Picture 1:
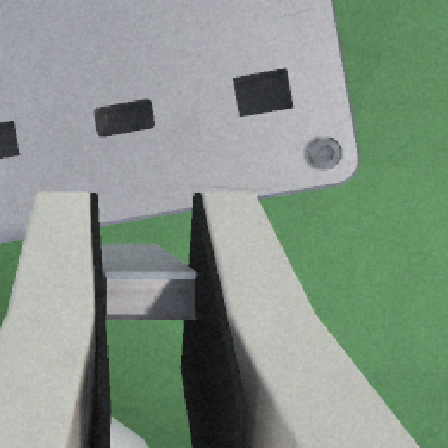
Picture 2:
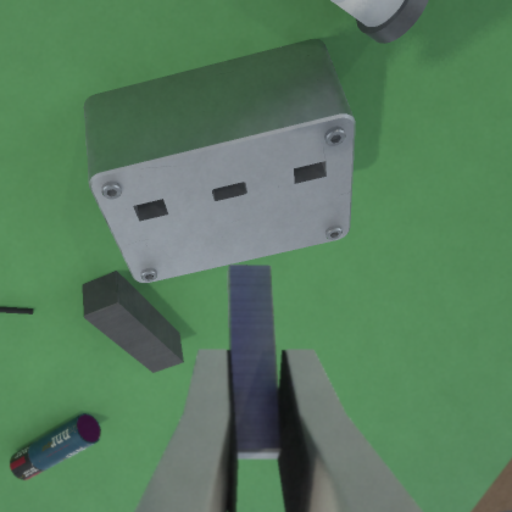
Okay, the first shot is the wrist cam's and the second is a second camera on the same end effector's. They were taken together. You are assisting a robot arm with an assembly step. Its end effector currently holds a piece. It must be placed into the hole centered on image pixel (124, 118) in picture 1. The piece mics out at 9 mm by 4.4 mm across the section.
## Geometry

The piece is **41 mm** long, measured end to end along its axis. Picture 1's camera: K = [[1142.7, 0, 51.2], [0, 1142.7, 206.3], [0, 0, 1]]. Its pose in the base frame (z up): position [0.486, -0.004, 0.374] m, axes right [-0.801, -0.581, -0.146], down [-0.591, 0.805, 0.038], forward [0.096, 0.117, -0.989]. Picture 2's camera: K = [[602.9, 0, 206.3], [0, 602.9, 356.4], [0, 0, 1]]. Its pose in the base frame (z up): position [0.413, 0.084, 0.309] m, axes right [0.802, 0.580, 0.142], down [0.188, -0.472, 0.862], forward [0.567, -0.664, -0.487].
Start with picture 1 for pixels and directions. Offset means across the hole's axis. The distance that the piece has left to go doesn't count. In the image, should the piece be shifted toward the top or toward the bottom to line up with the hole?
Toward the top

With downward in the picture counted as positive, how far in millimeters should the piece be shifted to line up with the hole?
-19.4 mm

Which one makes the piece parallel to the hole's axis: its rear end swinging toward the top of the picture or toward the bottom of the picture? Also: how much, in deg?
Down, 1°

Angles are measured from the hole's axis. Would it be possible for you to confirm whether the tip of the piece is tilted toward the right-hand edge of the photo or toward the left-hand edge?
It is tilted toward the left-hand edge.

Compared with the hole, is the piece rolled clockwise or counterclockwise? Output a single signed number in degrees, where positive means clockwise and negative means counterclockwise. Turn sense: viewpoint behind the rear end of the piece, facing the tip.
10
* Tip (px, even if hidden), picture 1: (122, 261)
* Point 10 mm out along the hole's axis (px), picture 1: (118, 115)
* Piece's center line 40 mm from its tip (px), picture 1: (149, 295)
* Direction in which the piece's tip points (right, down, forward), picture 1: [0.00, -0.03, 1.00]
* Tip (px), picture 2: (248, 269)
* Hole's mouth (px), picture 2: (229, 191)
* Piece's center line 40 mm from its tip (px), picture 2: (255, 450)
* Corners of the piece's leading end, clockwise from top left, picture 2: (230, 264), (268, 264), (266, 274), (230, 274)
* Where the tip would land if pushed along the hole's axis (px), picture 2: (218, 134)
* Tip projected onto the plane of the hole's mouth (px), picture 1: (144, 239)
